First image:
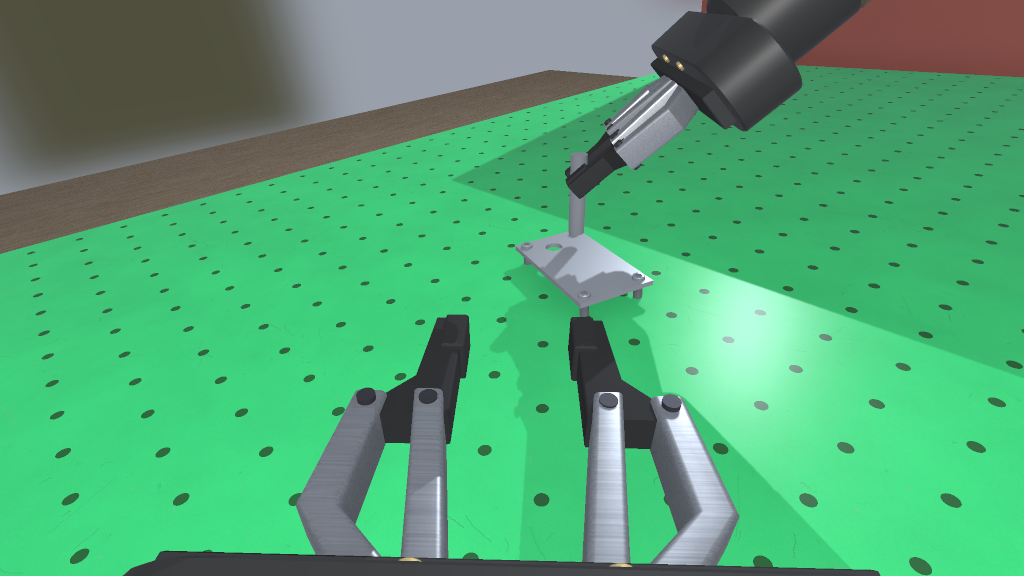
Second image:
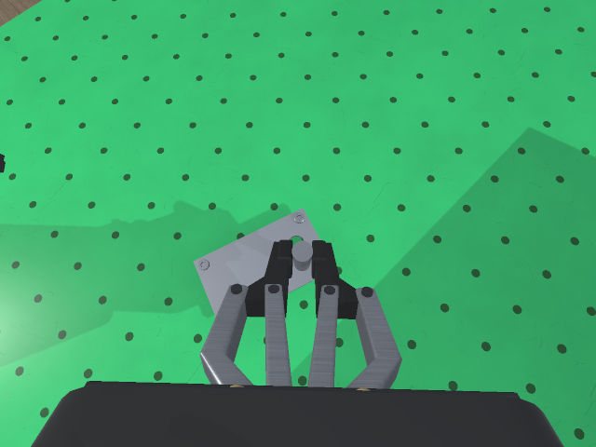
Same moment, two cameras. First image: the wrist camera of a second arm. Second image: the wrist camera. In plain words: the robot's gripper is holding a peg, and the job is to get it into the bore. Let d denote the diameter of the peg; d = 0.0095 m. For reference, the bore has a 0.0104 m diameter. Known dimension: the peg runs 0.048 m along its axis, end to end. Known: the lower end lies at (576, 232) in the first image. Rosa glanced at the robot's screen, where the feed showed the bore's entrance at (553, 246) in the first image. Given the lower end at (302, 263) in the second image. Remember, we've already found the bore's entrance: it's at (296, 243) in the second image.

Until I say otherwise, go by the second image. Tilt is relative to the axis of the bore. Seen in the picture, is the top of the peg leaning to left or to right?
right
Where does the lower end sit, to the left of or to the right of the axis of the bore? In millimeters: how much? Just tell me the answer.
right, 3.9 mm
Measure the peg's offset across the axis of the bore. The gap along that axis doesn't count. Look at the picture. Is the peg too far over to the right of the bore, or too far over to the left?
right
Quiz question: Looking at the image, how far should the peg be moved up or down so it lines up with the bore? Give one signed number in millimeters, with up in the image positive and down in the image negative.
+14.0 mm
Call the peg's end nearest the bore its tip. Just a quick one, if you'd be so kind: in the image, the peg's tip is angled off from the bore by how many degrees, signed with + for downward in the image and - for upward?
-3°
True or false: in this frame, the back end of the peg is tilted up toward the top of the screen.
False
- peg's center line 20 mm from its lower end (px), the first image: (577, 200)
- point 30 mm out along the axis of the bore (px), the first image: (552, 200)
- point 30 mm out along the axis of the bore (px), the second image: (293, 230)
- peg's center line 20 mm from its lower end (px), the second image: (302, 258)
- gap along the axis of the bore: 7.4 mm
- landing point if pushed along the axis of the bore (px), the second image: (302, 265)
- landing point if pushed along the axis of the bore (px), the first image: (576, 243)
